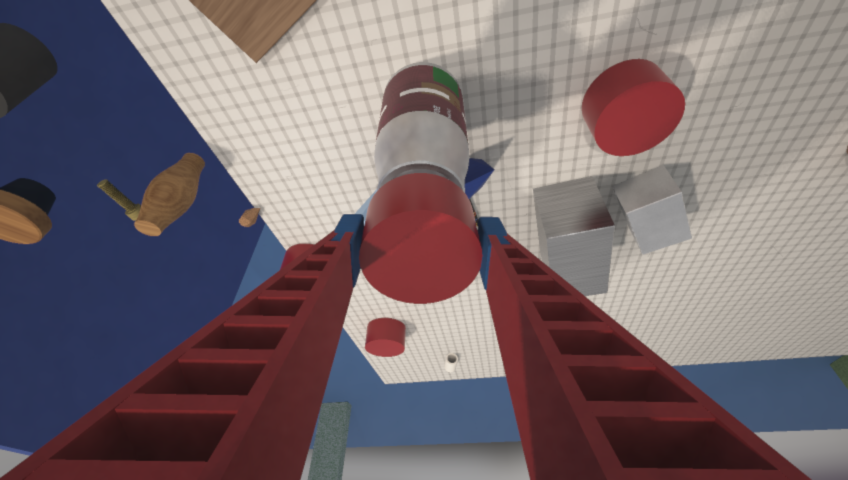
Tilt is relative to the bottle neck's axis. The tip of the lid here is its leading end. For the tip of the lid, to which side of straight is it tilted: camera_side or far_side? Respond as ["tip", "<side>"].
["tip", "far_side"]
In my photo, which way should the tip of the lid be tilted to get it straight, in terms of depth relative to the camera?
Toward the camera
